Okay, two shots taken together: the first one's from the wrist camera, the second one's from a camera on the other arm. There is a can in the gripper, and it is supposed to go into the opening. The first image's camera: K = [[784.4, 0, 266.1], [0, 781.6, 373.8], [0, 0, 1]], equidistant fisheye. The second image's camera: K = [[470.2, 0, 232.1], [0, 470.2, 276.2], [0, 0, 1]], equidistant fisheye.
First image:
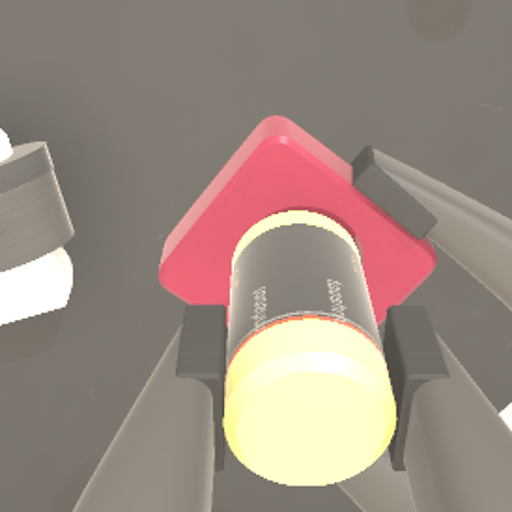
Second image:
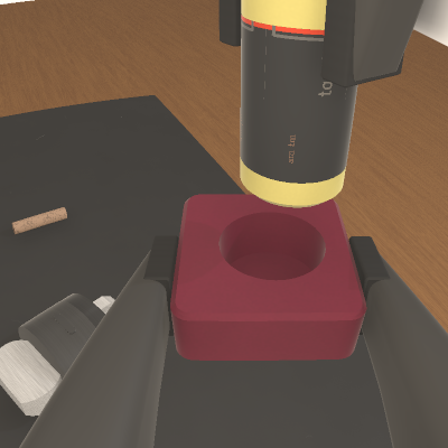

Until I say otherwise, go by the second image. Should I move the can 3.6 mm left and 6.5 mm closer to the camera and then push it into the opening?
Yes. It's already straight, so go ahead.
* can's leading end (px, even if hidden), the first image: x=295, y=265
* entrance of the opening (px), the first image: x=301, y=263
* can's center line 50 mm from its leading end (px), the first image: x=309, y=417
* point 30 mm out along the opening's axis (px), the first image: x=308, y=334
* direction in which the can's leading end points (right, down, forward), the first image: [-0.01, -0.58, 0.82]
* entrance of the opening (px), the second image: x=272, y=243
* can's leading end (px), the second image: x=291, y=182
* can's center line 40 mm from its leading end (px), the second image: x=302, y=27
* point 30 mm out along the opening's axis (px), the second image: x=279, y=140
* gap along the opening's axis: 15.0 mm
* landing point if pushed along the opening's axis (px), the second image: x=287, y=229
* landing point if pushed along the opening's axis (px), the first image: x=292, y=234

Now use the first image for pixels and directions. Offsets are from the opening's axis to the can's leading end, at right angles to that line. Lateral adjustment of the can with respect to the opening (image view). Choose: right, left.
Right

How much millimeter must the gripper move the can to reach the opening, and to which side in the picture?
1.2 mm to the right
